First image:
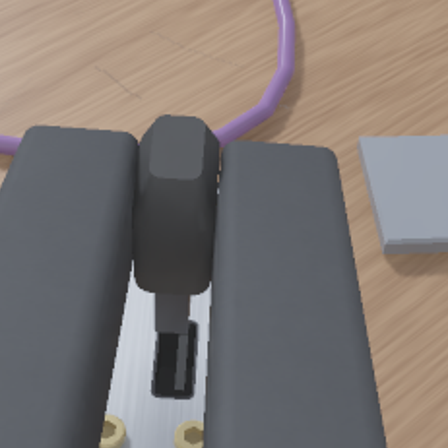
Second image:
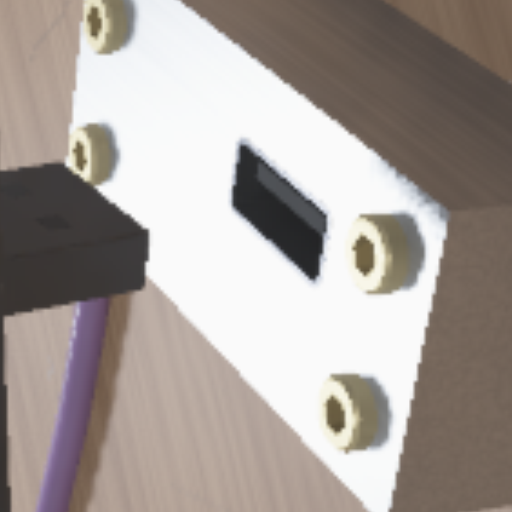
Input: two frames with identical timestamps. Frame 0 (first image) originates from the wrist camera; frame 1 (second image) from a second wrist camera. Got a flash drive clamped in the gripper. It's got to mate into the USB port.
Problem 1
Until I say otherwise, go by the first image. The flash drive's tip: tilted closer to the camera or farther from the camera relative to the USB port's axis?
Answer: Farther
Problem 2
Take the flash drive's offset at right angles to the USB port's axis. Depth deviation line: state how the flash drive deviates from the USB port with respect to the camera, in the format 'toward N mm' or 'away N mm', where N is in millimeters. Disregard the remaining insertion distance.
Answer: away 1.9 mm
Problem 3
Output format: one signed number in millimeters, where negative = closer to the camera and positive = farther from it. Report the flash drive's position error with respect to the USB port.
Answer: 1.9
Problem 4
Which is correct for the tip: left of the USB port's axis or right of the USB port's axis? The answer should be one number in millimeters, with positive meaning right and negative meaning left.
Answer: -0.5
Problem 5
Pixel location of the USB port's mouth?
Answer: (175, 358)
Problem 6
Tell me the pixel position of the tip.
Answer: (174, 294)
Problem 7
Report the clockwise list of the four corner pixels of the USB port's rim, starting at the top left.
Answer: (160, 320), (196, 323), (191, 397), (153, 394)
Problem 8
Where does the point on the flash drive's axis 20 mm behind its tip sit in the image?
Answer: (176, 210)
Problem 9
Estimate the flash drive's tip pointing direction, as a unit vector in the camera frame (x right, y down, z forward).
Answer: [-0.04, 0.56, 0.83]
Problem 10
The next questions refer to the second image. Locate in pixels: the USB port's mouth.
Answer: (278, 210)
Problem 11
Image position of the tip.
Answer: (103, 223)
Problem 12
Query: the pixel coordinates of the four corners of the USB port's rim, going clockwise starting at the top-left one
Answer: (240, 139), (329, 215), (317, 286), (230, 206)
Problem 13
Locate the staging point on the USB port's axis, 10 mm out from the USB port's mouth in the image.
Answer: (147, 224)
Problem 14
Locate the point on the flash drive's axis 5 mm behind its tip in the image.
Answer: (40, 234)
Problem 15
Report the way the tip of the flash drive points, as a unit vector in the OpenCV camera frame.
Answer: [0.90, -0.17, 0.41]
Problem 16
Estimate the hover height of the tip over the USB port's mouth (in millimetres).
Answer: 12.4
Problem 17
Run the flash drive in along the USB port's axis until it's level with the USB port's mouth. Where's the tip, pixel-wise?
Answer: (264, 207)
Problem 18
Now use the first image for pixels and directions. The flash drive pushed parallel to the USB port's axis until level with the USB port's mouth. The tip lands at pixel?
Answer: (172, 347)
